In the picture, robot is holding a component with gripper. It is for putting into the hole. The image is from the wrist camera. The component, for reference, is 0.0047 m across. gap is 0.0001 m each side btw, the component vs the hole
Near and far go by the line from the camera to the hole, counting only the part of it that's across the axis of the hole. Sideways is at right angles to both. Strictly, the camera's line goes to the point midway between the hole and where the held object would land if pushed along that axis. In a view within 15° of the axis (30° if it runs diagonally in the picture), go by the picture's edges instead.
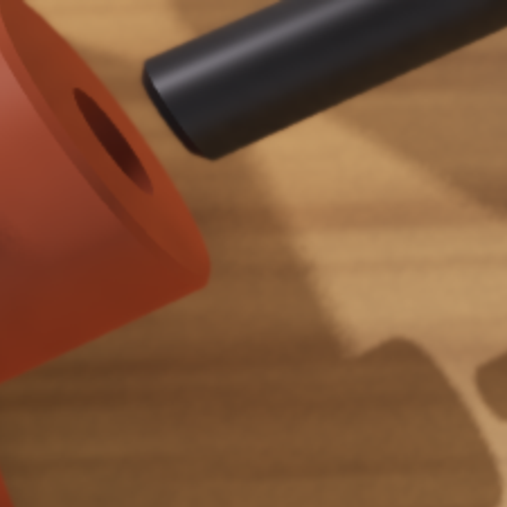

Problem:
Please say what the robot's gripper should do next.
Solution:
It's lined up and straight, so guide it straight in.
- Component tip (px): x=168, y=117
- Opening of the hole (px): x=114, y=142
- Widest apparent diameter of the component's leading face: 94 px
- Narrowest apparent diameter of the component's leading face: 13 px
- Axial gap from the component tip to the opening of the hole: 3 mm
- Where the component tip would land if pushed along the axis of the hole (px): x=113, y=141
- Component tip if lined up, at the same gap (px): x=169, y=118
